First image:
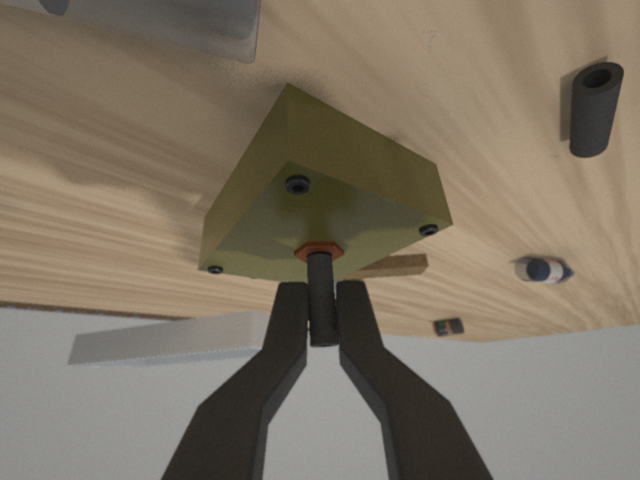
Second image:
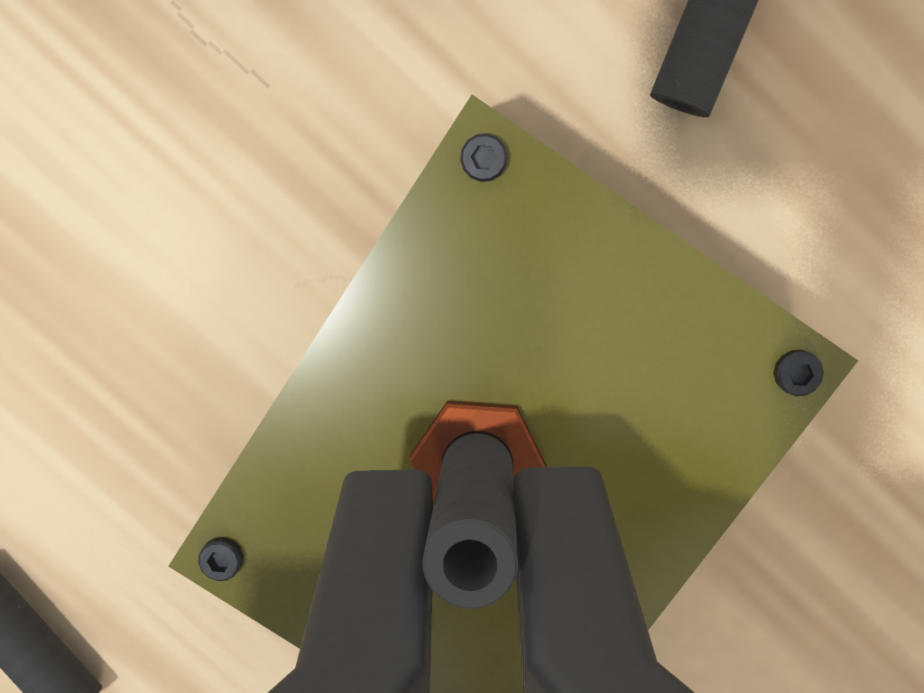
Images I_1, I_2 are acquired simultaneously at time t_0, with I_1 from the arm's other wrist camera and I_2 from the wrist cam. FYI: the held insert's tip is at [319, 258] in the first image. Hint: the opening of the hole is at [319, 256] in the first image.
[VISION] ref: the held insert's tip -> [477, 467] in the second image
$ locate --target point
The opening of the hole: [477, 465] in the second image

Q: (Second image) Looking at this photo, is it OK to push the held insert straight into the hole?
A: Yes. It's lined up and straight, so guide it straight in.
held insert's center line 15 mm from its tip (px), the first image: [321, 301]
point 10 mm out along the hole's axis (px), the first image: [320, 283]
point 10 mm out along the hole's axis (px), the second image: [475, 492]
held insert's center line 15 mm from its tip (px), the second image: [474, 510]
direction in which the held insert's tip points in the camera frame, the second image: [0.04, -0.18, 0.98]
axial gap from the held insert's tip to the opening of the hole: 1.1 mm
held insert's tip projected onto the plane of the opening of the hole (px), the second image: [477, 465]
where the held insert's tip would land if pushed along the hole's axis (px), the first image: [319, 256]
